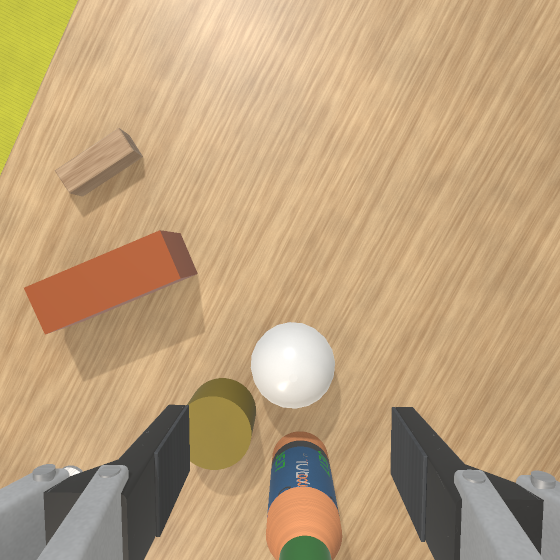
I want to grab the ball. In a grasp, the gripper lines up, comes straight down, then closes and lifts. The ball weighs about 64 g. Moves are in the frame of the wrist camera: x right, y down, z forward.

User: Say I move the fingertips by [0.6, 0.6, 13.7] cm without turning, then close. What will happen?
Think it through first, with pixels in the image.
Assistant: Open fingertips: [243, 366] and [343, 367]
Their height above the table: 3.5 cm
Way in: clear.
The fingers overlap it by 2.4 cm from their tips.
Width at the pads: 5.6 cm
Once gripped, the pads press on it about 10° from head-on.
Weight: about 64 g
Center of mass: [292, 364], 0.1 cm horizontally from the middle of where it's gripped
The pads can hold that.
Answer: It's held firmly, and lifts cleanly.
